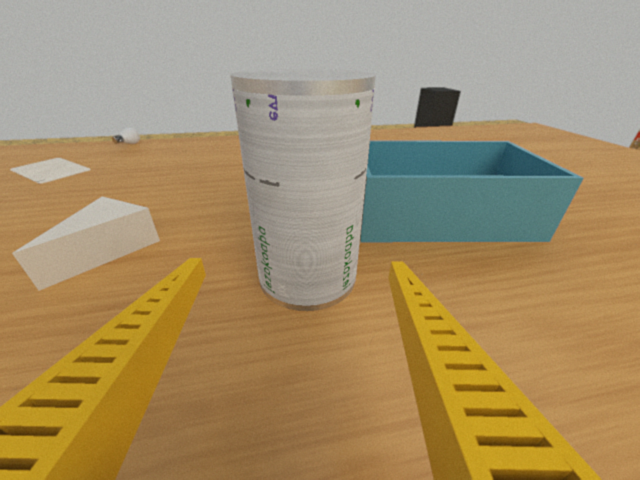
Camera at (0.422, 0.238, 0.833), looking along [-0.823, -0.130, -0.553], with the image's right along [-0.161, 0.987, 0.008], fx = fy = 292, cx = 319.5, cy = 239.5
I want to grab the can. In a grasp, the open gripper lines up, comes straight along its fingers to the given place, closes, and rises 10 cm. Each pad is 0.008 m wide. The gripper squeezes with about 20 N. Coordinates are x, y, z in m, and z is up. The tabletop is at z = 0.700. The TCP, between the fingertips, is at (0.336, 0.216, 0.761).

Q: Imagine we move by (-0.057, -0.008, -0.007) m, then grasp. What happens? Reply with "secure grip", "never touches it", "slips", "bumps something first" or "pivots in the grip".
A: secure grip
